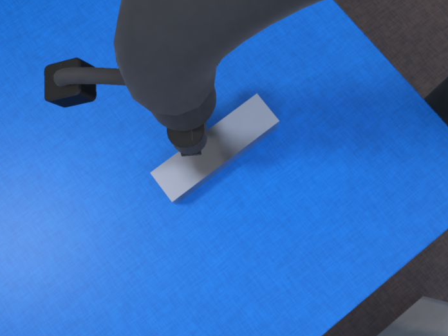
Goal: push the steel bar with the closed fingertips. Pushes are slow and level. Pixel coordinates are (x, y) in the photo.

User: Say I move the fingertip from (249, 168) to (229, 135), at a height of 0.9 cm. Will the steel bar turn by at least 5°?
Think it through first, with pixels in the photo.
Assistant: In the photo, it goes mostly up.
The center of mass is at (216, 149).
The push's line passes right of the center of mass.
Pushing up, right of the center of mass, turns it counterclockwise.
Answer: Yes.
